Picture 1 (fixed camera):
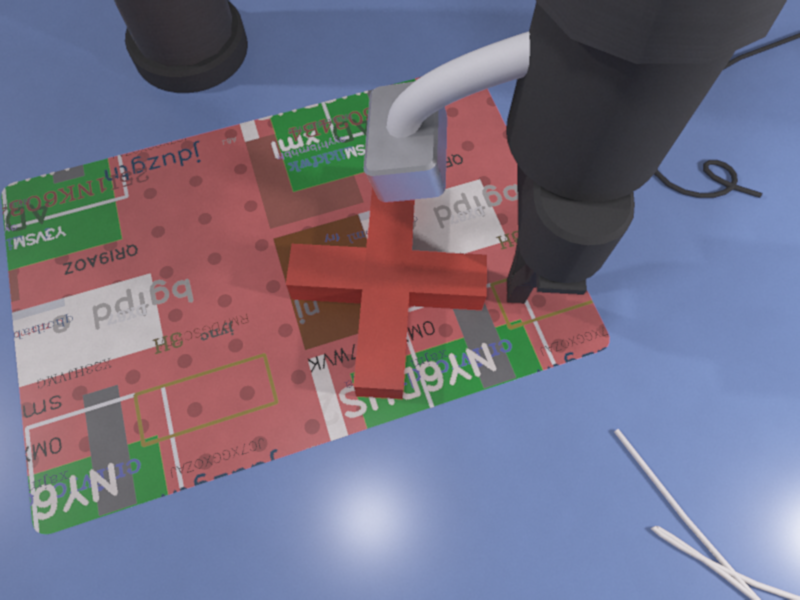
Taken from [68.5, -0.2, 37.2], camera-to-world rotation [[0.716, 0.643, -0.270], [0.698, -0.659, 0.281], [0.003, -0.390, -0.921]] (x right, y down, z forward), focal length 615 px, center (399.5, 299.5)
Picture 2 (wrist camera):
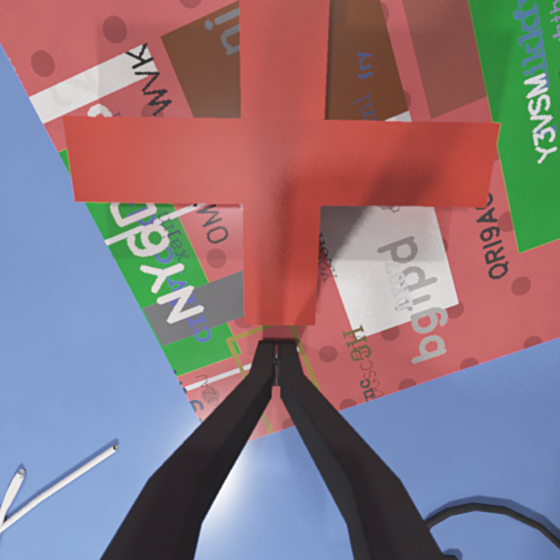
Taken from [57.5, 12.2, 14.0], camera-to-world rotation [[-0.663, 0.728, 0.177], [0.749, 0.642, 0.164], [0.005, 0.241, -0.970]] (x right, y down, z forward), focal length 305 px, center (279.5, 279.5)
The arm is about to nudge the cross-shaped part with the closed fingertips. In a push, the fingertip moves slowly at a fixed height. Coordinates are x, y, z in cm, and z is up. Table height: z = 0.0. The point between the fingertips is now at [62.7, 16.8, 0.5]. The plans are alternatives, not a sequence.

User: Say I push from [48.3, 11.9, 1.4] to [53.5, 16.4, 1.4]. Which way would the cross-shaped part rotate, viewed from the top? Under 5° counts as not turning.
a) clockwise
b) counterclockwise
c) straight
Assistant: a

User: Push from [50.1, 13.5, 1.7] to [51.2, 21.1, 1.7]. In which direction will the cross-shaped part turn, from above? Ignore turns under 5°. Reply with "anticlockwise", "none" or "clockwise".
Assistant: clockwise

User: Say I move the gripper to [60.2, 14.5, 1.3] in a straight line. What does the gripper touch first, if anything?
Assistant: The cross-shaped part
